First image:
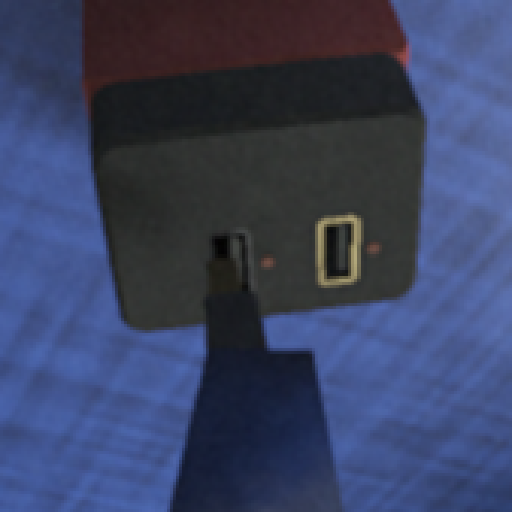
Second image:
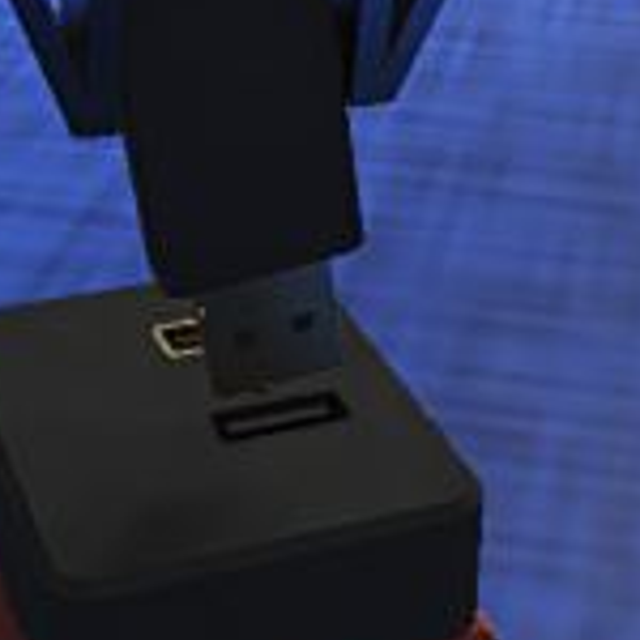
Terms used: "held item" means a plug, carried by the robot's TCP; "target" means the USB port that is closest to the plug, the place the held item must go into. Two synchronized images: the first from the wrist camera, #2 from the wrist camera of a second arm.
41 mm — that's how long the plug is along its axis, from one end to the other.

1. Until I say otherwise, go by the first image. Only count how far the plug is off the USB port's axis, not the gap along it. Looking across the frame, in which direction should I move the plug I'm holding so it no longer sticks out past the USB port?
To the right.

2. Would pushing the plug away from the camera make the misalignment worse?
No

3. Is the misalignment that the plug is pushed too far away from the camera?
No

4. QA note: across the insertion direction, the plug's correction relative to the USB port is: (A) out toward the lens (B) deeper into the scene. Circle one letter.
B

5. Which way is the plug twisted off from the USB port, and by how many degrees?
Clockwise, 4°

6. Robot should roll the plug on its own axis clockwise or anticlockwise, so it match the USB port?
anticlockwise

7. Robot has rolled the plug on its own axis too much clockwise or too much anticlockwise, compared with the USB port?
clockwise

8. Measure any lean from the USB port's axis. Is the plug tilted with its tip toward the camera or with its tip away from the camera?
It's tilted 9° with its tip away from the camera.

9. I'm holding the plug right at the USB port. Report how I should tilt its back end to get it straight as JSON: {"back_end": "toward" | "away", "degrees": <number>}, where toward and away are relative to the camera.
{"back_end": "away", "degrees": 9}
